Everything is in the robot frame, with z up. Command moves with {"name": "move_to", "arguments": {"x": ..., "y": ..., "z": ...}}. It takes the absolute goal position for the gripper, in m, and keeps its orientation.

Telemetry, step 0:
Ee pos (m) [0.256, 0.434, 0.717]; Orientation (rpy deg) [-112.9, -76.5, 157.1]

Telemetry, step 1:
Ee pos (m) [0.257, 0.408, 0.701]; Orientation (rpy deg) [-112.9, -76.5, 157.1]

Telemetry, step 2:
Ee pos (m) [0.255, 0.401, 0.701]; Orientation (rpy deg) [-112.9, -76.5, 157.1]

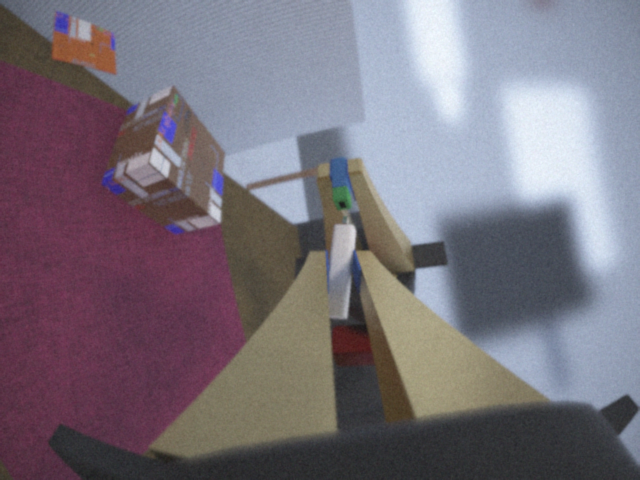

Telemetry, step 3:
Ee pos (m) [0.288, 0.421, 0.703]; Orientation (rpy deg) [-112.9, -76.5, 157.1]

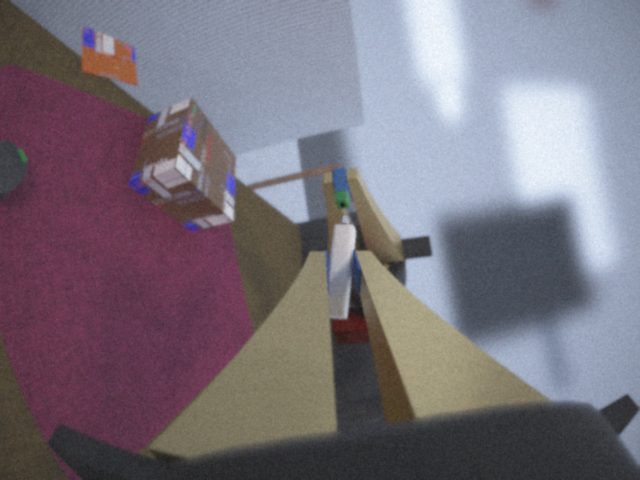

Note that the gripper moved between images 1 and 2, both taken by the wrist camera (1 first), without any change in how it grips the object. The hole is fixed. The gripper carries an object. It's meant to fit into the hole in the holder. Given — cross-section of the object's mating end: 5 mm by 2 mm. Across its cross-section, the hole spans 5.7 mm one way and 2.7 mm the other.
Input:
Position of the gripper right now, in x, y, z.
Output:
[0.288, 0.421, 0.703]
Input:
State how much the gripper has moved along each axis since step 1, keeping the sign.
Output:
[0.031, 0.013, 0.002]
